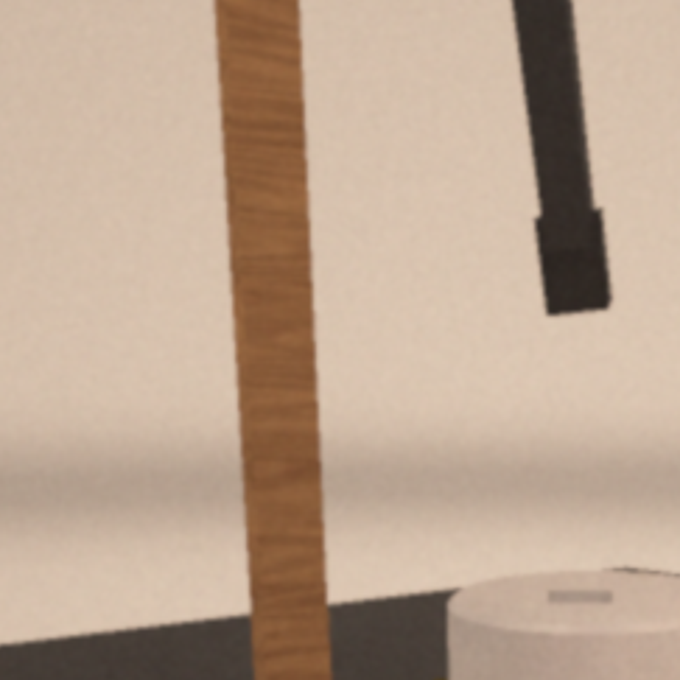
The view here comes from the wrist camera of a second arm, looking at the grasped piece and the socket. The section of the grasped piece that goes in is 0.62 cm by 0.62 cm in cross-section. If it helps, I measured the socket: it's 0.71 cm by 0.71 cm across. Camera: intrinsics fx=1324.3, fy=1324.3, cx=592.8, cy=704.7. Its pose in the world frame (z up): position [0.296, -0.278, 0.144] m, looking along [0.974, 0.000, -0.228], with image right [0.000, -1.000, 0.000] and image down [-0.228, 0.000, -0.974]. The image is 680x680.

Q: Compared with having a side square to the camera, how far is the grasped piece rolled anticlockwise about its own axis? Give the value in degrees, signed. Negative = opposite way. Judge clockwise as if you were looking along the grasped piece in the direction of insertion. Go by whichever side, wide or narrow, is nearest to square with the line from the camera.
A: -5
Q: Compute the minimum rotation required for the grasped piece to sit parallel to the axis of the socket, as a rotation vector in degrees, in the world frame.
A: [7, 7, 0]
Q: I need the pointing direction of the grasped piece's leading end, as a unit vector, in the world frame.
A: [0.16, -0.12, -0.98]
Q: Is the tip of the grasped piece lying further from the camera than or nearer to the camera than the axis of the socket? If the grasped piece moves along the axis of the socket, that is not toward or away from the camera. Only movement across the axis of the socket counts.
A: nearer
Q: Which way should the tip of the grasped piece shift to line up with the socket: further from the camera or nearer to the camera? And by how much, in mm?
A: 7 mm further
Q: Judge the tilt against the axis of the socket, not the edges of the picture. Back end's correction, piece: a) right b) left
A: a
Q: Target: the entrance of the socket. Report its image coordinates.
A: [578, 596]
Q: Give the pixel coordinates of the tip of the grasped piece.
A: [580, 309]
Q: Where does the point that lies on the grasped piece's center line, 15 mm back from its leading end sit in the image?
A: [560, 146]
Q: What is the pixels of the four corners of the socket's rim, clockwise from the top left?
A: [547, 590], [610, 590], [611, 602], [545, 602]
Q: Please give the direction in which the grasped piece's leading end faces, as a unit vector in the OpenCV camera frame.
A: [0.12, 0.92, 0.38]
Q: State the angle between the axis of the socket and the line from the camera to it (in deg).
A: 79
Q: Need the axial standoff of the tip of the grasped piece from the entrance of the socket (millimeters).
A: 30
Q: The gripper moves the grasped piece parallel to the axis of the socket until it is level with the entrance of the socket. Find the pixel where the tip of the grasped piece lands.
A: [580, 609]
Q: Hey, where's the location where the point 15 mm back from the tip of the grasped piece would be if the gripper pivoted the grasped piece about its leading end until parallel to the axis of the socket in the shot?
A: [579, 146]
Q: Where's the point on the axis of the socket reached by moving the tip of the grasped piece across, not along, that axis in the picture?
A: [578, 310]
